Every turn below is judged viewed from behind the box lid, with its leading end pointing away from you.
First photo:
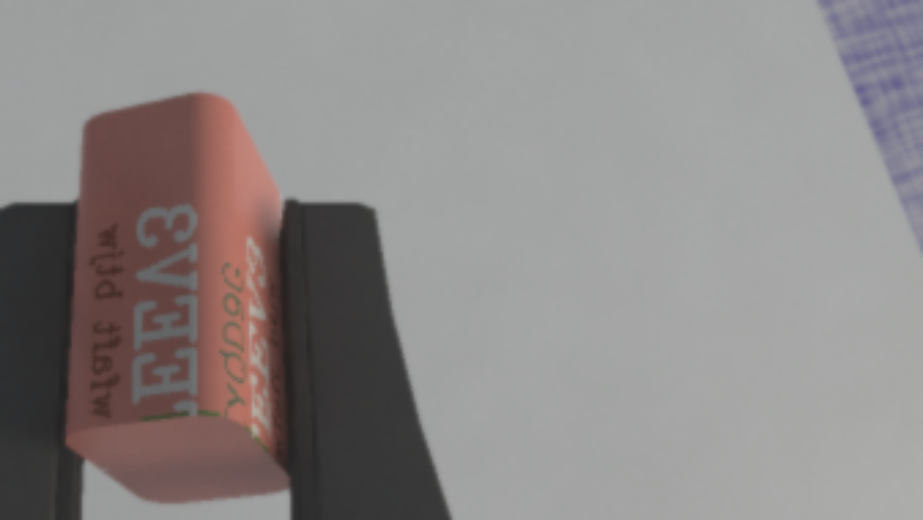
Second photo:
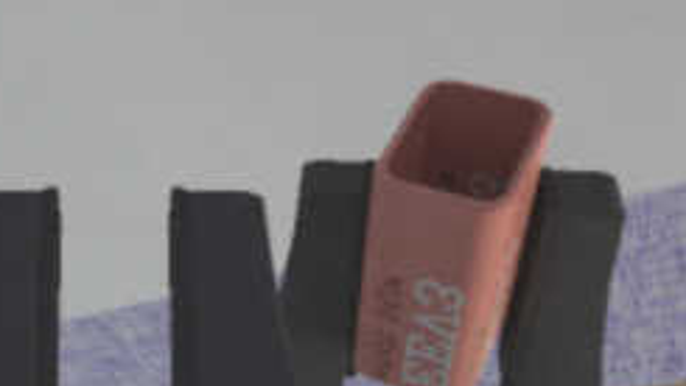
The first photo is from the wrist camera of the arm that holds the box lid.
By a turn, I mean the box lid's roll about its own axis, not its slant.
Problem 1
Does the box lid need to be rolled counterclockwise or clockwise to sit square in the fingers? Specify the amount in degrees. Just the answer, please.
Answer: 20° clockwise
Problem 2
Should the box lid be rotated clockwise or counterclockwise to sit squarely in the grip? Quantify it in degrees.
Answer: 20° clockwise
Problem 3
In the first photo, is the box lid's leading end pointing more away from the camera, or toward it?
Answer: Away
